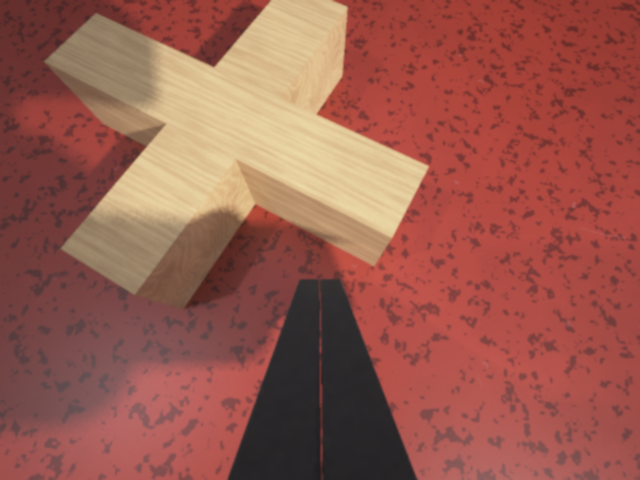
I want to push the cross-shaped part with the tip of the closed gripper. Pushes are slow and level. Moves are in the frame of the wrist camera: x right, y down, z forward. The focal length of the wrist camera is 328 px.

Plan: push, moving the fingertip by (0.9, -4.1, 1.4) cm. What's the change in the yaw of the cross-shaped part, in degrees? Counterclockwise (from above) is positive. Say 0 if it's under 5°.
18

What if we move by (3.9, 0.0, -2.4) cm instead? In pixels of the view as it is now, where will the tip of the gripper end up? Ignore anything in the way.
(465, 314)

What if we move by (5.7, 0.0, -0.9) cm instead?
(502, 304)

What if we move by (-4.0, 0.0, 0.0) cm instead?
(204, 298)

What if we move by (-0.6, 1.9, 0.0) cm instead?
(301, 352)

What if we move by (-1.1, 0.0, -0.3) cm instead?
(286, 300)
